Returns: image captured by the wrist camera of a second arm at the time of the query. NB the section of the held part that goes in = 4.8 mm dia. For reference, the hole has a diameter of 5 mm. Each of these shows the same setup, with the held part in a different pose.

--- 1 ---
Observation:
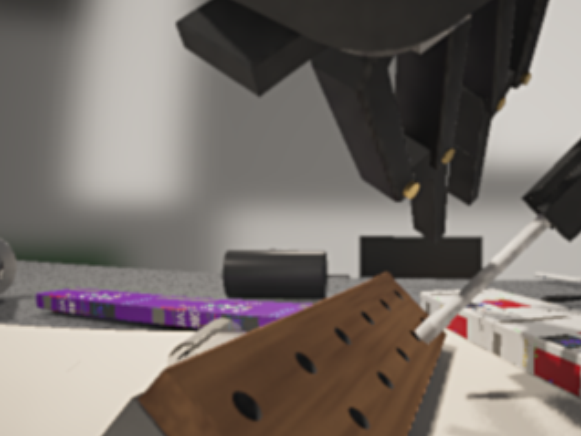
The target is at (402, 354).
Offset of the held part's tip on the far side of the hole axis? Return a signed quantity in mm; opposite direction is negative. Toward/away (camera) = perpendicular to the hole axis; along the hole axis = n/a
-0.1
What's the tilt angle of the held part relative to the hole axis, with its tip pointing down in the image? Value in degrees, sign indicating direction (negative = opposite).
0

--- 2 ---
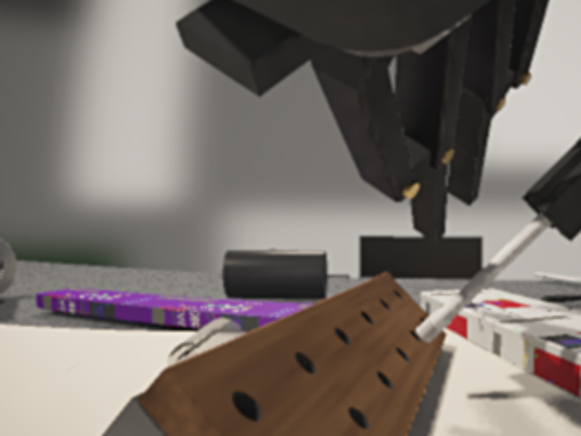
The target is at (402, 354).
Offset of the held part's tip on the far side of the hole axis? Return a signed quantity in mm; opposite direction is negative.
0.0
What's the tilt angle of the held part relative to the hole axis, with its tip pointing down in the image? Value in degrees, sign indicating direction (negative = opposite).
0

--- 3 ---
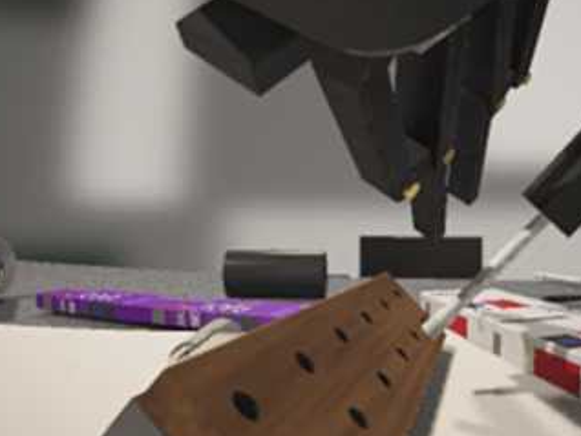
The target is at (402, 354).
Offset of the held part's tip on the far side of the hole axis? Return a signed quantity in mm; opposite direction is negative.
+3.6
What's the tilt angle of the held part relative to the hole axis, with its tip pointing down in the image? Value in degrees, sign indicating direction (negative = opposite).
+1

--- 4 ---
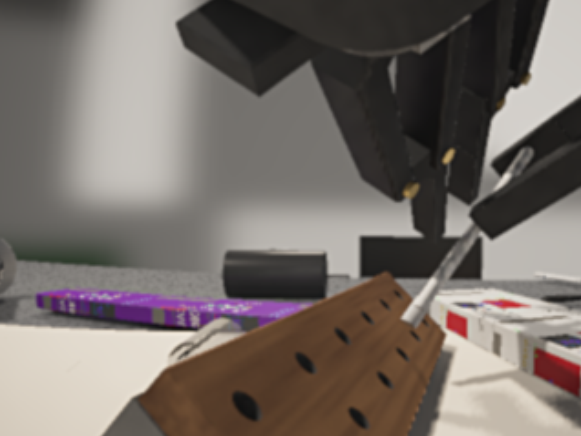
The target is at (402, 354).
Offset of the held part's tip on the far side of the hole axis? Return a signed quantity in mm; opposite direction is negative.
+9.5
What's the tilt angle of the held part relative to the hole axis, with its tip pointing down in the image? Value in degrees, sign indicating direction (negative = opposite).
+12

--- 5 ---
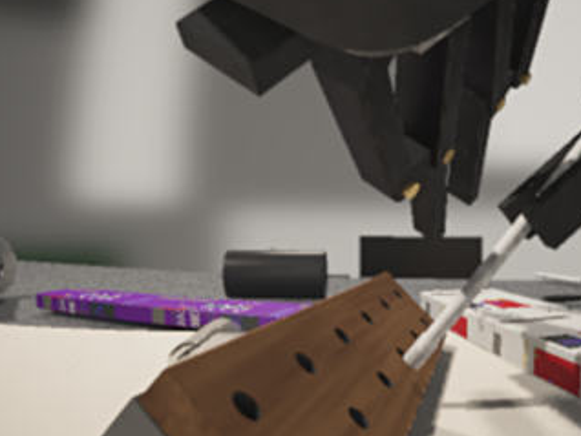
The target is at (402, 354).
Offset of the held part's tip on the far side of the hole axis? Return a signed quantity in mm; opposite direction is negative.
-6.1
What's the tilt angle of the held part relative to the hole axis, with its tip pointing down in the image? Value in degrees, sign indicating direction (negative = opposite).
+7

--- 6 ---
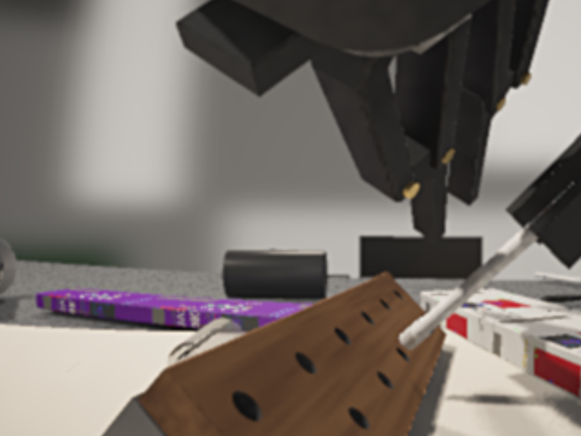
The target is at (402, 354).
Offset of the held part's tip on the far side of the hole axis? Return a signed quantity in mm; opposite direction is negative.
-0.8
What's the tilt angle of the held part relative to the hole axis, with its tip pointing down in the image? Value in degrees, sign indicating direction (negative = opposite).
-2

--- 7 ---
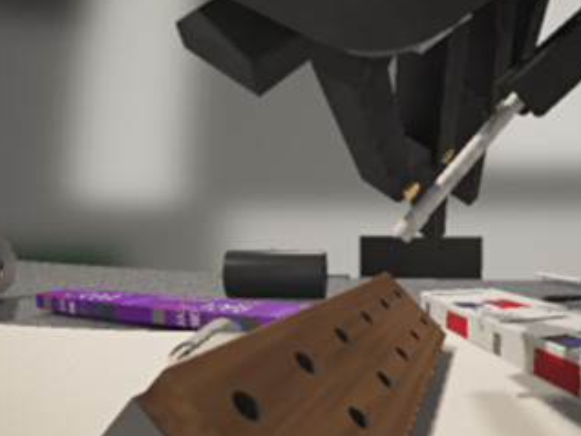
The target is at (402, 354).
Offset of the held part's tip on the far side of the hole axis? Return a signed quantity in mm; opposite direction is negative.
-6.2
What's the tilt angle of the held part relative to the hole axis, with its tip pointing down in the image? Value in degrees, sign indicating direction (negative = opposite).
+5
